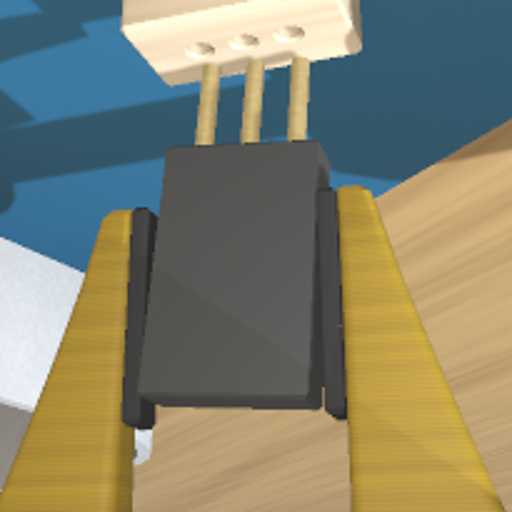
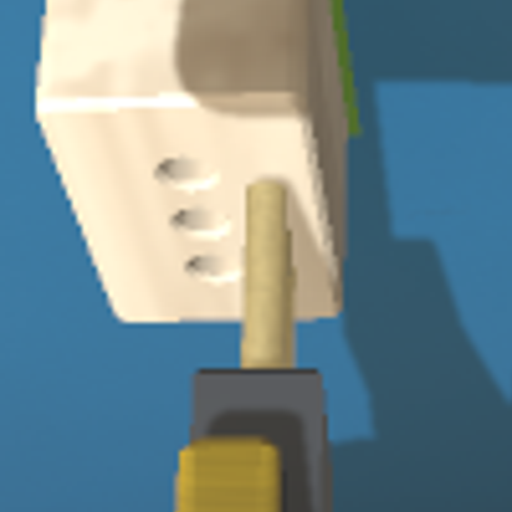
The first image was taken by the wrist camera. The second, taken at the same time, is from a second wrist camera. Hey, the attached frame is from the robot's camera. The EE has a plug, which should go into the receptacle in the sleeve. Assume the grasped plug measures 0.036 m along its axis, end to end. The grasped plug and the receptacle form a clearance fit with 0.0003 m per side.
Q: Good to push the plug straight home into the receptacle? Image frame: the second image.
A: Not yet. Tilt the plug's rear end 5° to the near side, pivoting on its leading end. Turn it 3° counterclockwise, as seen from its rear end. Shift the plug 0.0038 m left and 0.0007 m to the far side. Then guide it straight in.
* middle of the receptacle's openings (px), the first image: (243, 42)
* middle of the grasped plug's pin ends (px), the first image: (255, 64)
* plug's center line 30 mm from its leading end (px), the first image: (234, 337)
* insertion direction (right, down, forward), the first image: [-0.01, -0.87, 0.49]
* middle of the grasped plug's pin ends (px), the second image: (272, 231)
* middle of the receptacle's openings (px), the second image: (201, 223)
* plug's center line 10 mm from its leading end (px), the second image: (268, 411)
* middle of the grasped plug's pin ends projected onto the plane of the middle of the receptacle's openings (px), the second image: (272, 221)
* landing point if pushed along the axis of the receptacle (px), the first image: (255, 59)
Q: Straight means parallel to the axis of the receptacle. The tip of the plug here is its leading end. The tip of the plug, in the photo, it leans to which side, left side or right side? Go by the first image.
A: right
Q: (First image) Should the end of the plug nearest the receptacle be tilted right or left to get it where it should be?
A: left
